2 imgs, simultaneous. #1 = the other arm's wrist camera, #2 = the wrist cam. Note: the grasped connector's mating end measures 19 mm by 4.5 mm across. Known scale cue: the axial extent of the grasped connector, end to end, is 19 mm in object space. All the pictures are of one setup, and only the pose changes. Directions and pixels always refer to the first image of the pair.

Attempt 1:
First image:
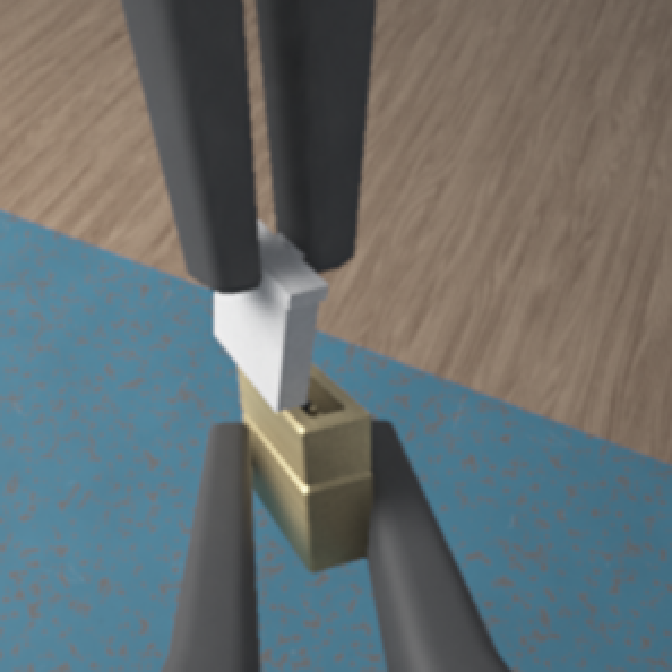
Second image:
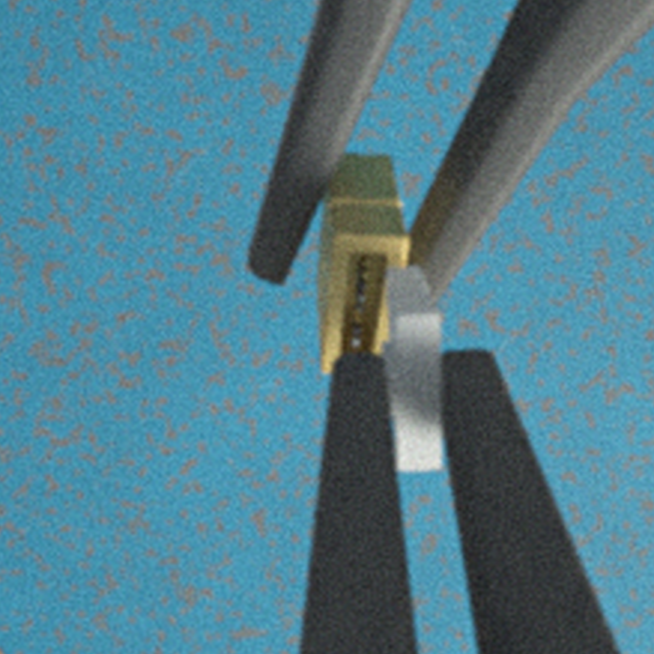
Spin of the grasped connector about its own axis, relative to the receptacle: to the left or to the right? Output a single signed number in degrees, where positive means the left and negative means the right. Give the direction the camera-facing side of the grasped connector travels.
-6

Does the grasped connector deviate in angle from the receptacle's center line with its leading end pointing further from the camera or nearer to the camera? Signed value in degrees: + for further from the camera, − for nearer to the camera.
13

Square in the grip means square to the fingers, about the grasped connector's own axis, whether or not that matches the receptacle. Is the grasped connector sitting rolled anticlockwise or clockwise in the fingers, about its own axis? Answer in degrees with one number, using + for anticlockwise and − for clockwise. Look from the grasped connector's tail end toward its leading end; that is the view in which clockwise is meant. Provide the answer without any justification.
0

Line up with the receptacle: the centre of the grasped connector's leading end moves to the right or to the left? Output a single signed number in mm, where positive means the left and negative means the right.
-5.3

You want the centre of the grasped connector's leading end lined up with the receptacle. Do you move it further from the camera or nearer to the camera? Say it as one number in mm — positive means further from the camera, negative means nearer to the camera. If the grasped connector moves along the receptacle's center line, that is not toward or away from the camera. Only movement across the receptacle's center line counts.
1.5
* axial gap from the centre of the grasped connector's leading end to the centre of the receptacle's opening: 3.7 mm

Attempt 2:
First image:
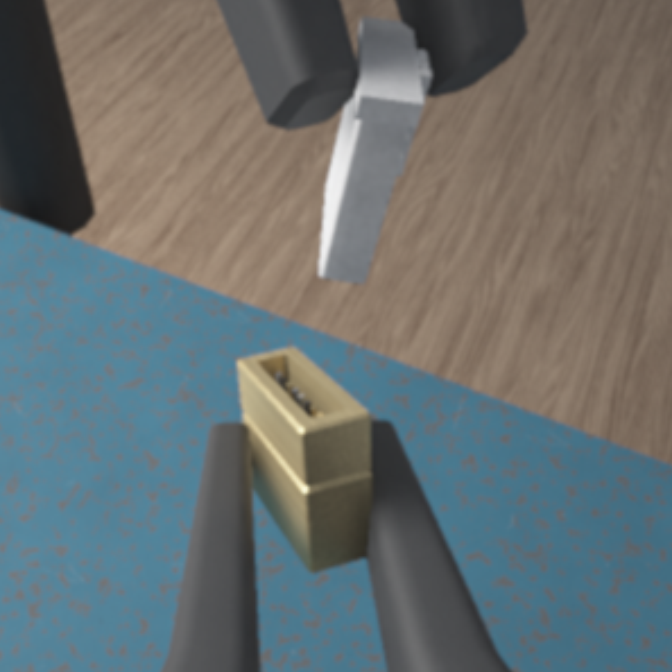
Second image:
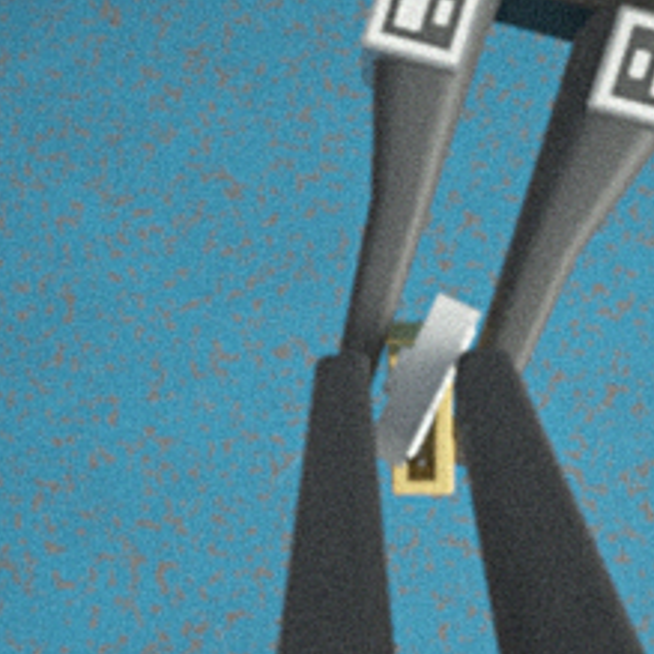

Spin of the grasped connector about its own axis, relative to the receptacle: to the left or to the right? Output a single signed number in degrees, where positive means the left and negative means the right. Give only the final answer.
27

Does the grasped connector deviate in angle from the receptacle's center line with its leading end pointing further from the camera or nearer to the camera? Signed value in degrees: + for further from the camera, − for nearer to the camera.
16

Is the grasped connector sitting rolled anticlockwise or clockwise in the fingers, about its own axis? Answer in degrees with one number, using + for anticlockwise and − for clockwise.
-29

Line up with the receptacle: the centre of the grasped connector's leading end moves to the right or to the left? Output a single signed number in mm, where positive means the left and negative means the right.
6.4

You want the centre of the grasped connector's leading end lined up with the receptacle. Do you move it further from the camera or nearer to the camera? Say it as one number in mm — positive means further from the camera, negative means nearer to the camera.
13.5
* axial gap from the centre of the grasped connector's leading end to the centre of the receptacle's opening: 24.8 mm

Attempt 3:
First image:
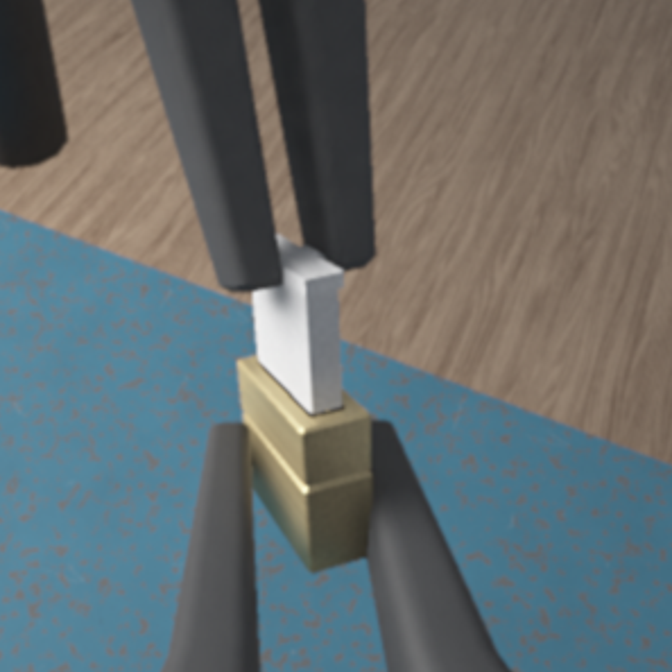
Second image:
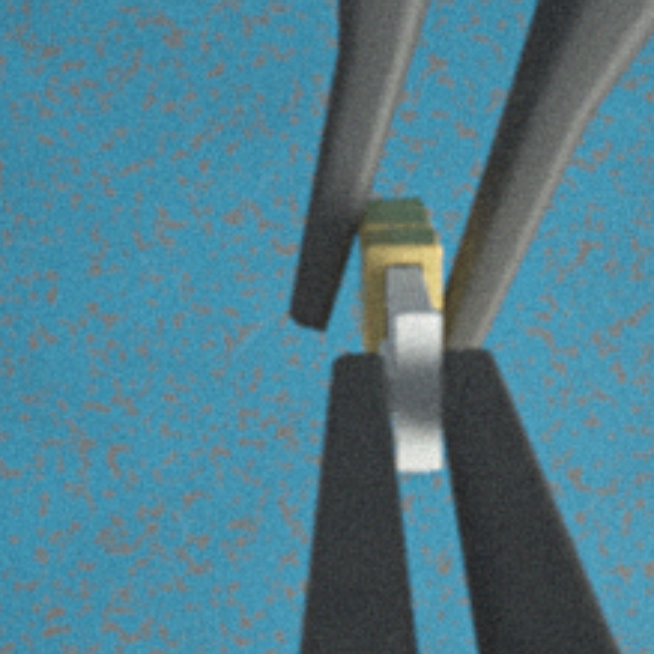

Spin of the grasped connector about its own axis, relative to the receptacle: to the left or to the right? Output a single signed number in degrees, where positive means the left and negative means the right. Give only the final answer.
0

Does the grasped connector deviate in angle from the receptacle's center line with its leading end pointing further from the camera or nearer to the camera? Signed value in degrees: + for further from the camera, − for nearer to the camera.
0

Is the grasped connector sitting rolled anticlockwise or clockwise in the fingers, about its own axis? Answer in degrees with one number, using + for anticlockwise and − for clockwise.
0

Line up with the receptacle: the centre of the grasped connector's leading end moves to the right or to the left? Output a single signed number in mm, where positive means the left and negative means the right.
0.0

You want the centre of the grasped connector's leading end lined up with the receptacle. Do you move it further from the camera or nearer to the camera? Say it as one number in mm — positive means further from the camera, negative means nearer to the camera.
0.0
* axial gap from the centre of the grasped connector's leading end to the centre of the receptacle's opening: 0.1 mm

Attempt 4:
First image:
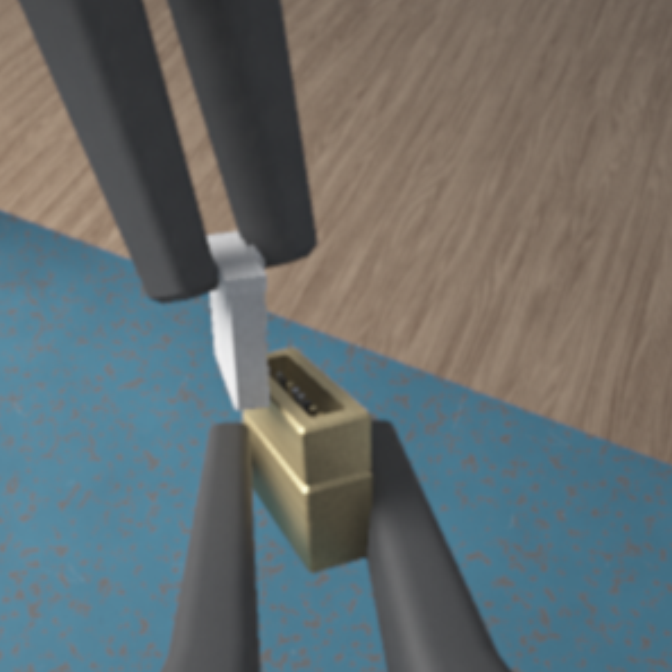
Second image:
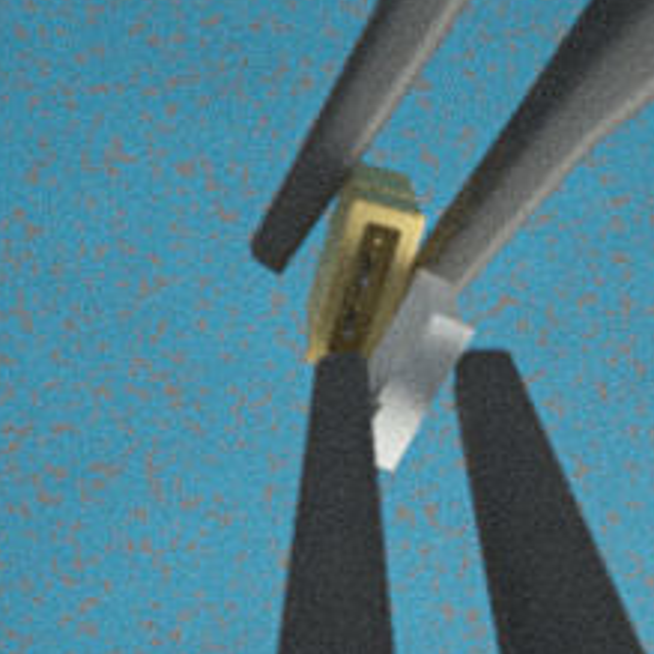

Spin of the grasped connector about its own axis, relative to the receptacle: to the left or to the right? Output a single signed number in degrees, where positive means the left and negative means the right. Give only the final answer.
10

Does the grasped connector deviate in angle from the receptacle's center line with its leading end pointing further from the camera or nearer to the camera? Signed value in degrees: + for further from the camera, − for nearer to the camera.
0

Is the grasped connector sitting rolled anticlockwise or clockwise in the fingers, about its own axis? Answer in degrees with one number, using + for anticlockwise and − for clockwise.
-28

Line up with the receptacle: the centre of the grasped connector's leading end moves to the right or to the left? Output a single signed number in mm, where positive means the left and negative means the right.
-7.9

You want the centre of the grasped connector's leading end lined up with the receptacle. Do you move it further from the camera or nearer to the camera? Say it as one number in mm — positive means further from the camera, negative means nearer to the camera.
-1.7
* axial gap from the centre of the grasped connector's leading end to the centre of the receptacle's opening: 0.5 mm

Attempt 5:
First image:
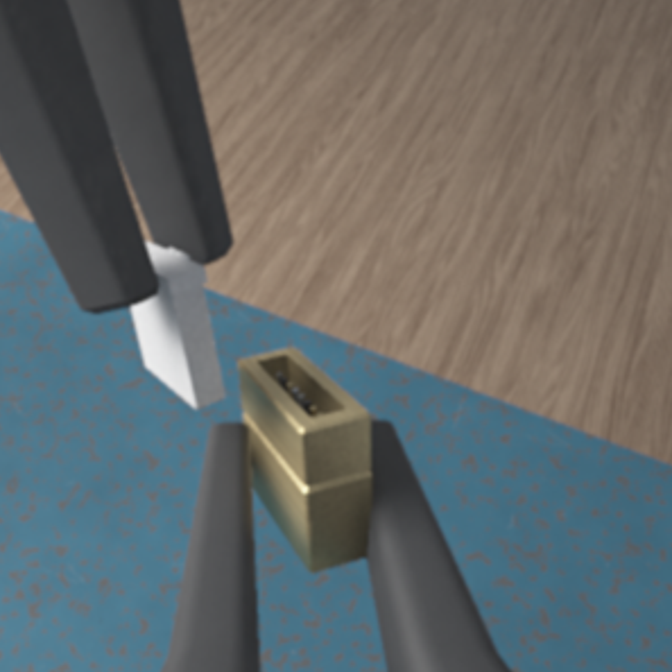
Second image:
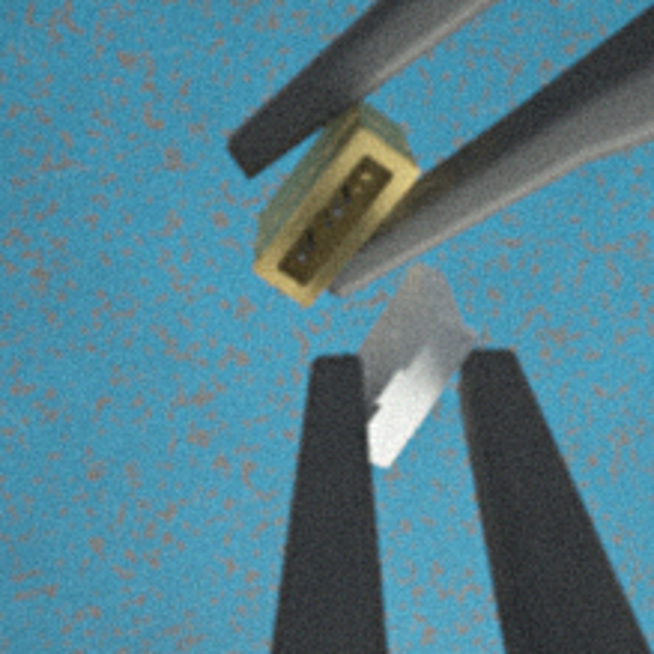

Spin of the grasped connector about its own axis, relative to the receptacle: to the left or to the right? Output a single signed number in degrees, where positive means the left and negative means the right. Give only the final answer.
-8

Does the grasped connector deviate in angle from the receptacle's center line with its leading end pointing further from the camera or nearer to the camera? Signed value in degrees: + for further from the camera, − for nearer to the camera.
-1

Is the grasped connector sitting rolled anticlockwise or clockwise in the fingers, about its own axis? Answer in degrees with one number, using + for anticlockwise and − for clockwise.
-31

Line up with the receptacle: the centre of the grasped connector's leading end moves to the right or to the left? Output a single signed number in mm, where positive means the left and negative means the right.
-16.1

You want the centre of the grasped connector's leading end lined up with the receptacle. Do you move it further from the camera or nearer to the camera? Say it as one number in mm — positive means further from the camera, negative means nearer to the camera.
-1.6
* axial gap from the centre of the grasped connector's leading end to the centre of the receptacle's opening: 1.2 mm
